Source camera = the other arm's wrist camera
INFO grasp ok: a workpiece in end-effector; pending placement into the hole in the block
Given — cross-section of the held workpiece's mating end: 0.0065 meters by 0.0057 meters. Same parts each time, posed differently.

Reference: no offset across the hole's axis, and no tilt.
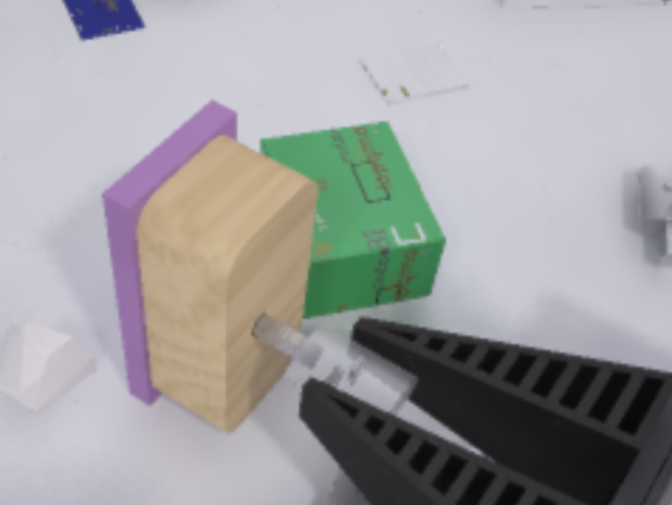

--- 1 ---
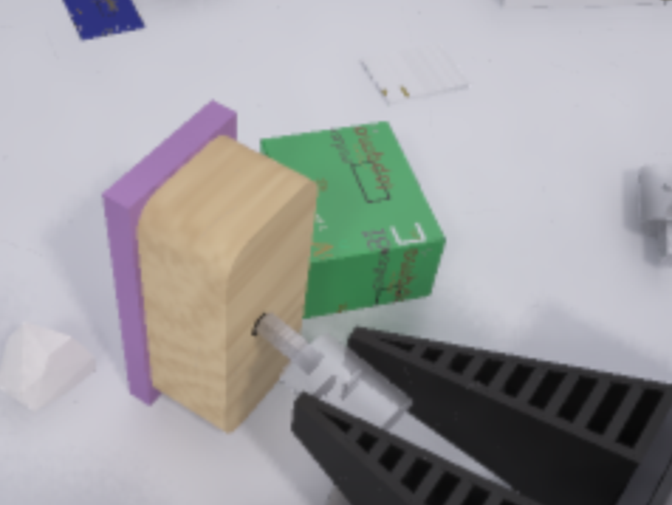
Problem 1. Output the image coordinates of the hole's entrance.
[259, 324]

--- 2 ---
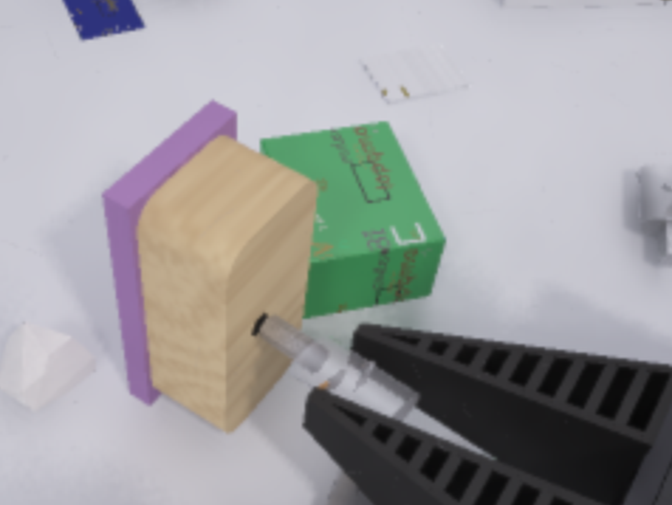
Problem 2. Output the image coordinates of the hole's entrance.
[259, 324]

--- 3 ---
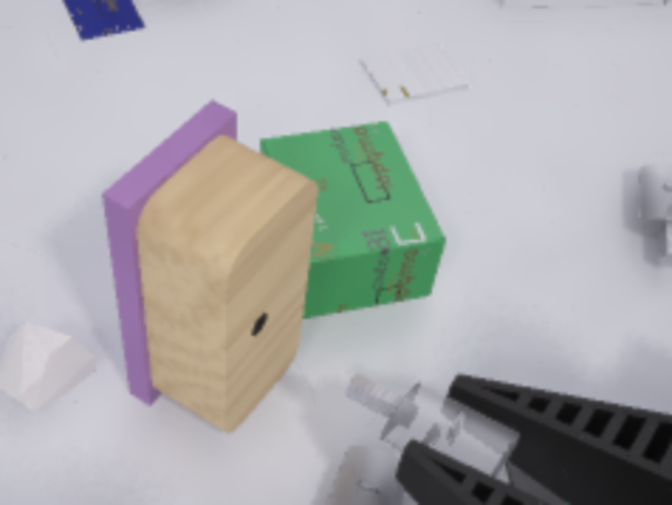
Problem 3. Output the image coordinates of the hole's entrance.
[259, 324]

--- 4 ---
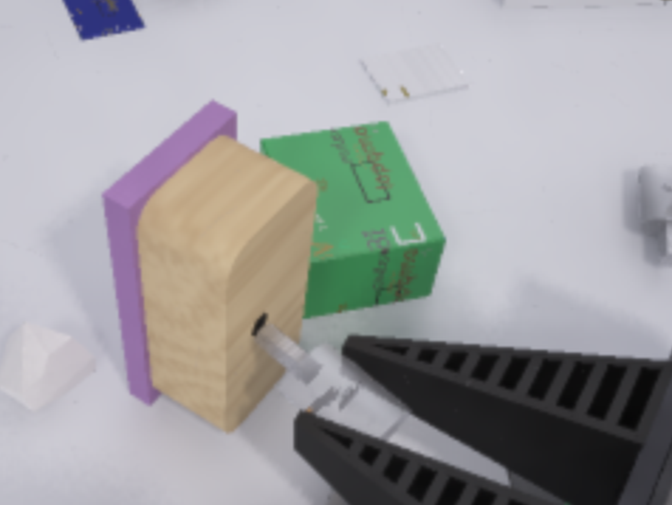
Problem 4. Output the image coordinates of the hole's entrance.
[259, 324]

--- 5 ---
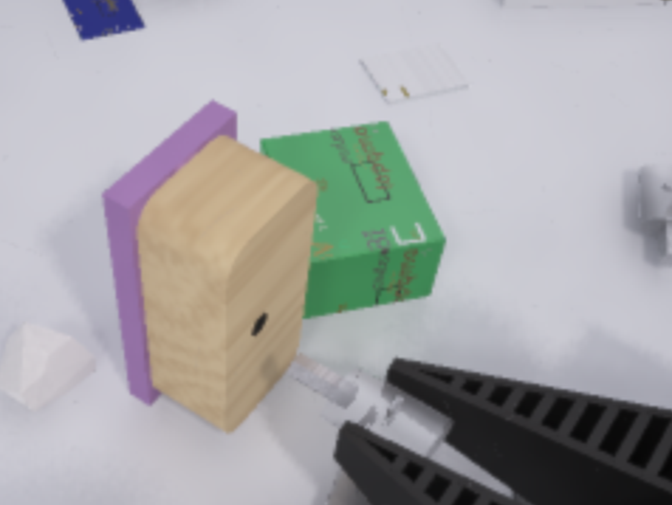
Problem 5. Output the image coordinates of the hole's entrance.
[259, 324]

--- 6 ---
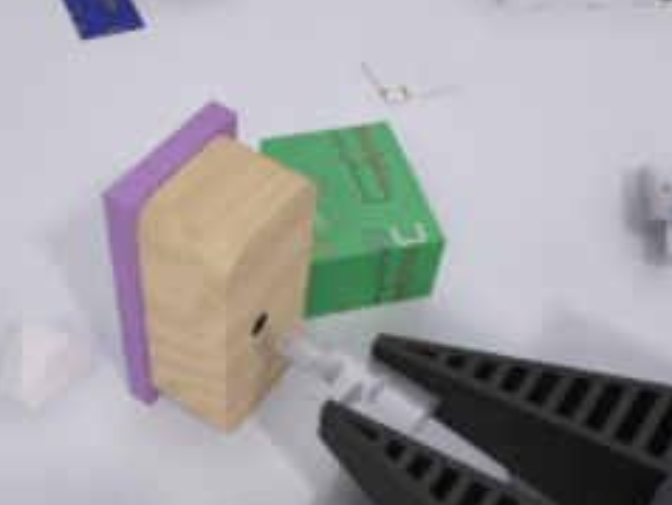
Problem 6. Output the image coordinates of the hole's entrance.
[259, 324]

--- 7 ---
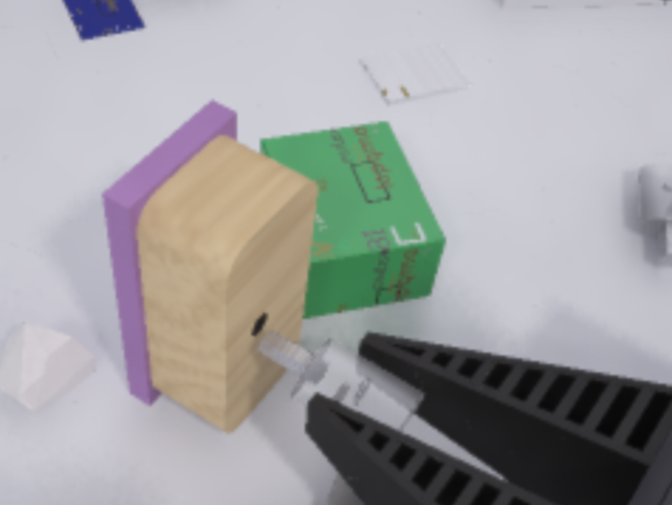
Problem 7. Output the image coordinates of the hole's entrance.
[259, 324]
